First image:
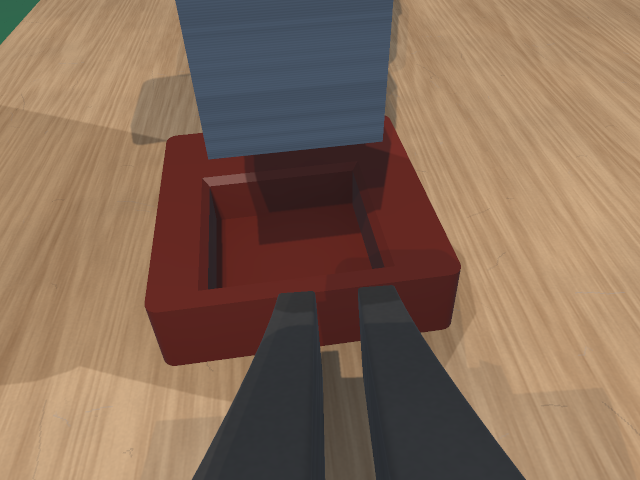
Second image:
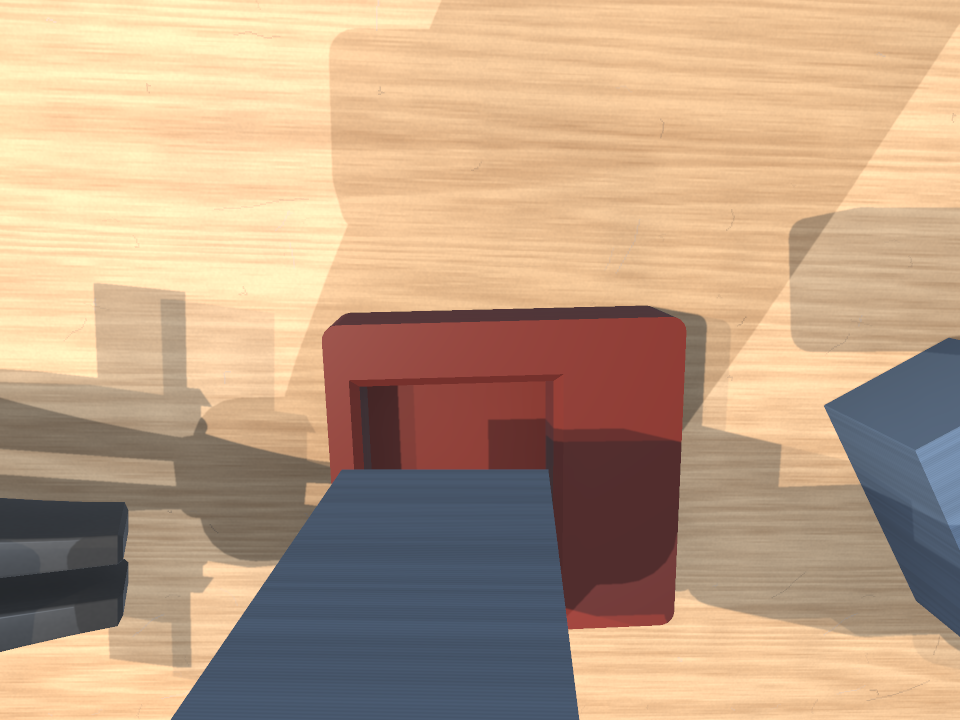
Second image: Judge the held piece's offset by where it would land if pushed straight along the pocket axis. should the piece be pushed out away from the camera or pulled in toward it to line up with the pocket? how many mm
pulled in toward the camera, 2.3 mm

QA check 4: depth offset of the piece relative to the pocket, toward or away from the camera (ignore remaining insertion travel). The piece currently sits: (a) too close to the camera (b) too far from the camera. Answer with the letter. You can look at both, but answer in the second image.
b

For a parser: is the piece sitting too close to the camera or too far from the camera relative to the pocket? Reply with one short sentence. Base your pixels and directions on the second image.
It is too far from the camera.

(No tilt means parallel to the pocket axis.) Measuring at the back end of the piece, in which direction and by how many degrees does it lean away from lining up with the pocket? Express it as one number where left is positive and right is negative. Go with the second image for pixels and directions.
+6°

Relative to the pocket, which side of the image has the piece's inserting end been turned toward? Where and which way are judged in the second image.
Right

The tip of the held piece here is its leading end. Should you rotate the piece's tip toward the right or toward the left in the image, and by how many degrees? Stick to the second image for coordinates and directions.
Toward the left, 6°

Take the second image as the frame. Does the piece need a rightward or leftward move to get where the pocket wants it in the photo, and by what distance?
Rightward, 2.8 mm

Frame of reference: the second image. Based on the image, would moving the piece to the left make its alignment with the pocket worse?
Yes

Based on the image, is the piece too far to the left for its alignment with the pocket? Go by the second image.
Yes
